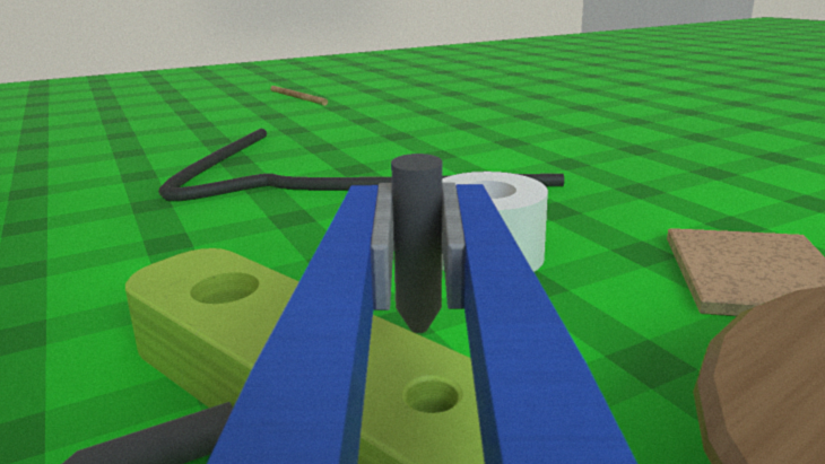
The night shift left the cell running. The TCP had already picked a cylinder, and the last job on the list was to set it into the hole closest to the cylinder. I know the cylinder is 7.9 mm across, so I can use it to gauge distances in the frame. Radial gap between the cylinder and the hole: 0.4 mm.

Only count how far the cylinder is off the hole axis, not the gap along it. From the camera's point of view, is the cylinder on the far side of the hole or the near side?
The far side
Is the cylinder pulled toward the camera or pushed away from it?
pushed
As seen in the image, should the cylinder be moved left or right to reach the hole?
Right
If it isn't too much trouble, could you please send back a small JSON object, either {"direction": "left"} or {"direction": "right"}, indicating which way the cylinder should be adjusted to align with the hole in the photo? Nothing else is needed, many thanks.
{"direction": "right"}
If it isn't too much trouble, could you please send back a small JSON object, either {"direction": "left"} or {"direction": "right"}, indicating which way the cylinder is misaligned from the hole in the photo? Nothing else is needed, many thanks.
{"direction": "left"}
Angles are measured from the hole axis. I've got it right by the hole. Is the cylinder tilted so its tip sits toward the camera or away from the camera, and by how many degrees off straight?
Tip away from the camera, 3°
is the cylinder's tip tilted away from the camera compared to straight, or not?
yes
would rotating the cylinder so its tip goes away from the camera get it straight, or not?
no
